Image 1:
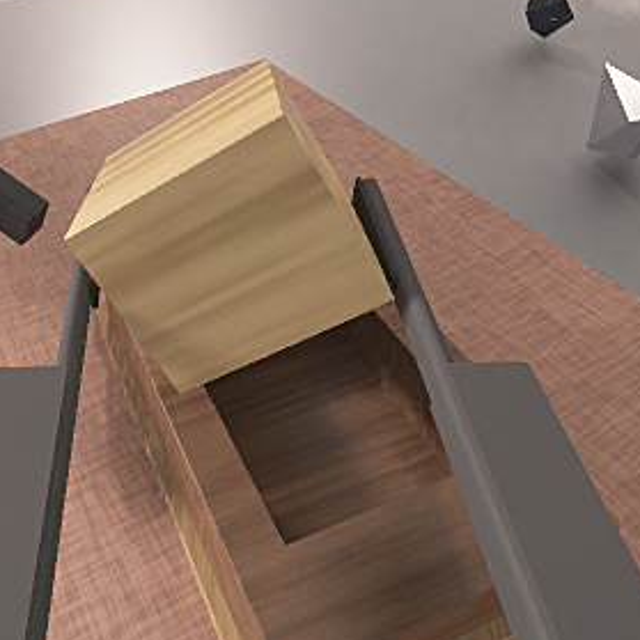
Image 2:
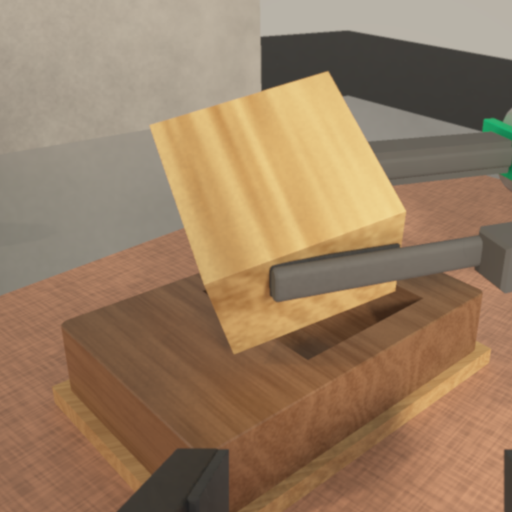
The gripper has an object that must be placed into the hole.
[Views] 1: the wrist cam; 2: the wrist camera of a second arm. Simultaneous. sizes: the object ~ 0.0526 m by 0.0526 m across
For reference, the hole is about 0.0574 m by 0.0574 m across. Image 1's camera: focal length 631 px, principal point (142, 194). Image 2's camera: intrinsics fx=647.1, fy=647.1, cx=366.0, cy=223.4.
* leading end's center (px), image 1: (274, 287)
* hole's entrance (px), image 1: (328, 397)
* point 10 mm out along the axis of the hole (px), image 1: (332, 374)
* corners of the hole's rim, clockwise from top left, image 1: (185, 349), (358, 291), (500, 455), (285, 546)
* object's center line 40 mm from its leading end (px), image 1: (191, 162)
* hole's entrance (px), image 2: (313, 294)
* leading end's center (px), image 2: (287, 252)
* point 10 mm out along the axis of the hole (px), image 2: (314, 270)
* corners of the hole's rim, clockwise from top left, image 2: (202, 291), (318, 246), (423, 298), (307, 360)
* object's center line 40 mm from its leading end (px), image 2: (275, 181)
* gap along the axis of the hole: 26.0 mm
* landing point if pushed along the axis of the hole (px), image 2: (286, 321)
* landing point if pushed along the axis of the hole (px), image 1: (268, 351)
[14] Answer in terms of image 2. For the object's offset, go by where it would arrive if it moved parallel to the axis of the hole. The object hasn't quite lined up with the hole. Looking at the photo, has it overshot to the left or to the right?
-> It has overshot to the left.
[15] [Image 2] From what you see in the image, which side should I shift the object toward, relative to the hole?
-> The right
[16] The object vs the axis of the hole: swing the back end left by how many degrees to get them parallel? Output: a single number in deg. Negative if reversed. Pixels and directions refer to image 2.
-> -4
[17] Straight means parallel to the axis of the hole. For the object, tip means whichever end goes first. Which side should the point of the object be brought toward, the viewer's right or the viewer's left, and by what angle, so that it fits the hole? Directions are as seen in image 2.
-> The viewer's left, 4°
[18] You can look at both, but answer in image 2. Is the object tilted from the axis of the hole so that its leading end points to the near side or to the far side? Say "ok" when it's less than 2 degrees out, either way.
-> far side
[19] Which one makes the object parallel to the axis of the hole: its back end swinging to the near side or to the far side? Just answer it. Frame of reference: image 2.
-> far side
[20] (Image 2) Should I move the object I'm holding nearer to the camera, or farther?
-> I should move it farther.
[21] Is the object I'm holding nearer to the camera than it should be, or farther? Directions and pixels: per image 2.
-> It's nearer than it should be.
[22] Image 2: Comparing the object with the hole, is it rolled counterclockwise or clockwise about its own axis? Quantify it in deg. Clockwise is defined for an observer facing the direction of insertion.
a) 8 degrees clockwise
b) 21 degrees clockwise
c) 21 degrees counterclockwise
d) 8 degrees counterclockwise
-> b
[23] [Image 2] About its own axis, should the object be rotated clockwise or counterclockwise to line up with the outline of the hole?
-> counterclockwise
